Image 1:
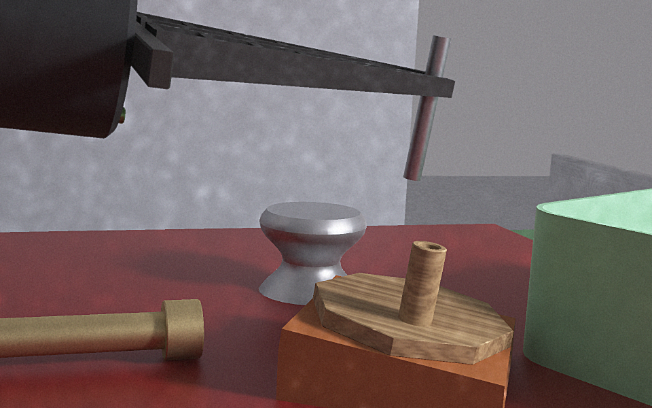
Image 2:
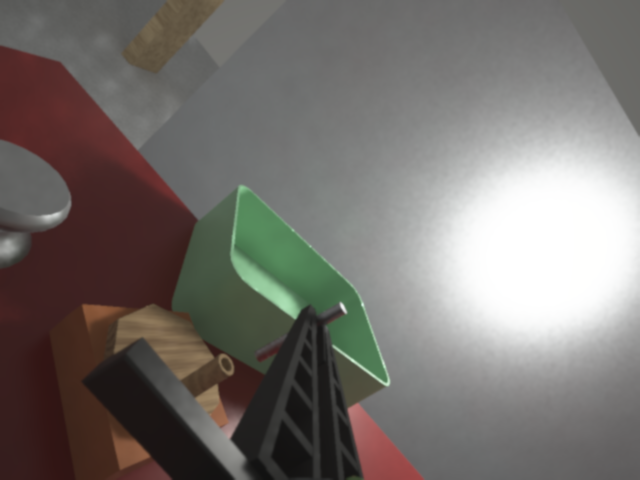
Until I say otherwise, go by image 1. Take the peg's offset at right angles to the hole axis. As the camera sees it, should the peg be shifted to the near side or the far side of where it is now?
the far side
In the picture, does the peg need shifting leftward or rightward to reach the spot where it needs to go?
It needs shifting rightward.
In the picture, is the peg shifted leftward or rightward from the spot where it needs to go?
It's shifted leftward.
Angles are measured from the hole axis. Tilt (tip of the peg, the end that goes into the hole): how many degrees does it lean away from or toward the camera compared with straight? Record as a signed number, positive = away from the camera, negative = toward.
2°
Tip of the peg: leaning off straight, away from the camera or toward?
Away
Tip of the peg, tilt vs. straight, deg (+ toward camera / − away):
-2°
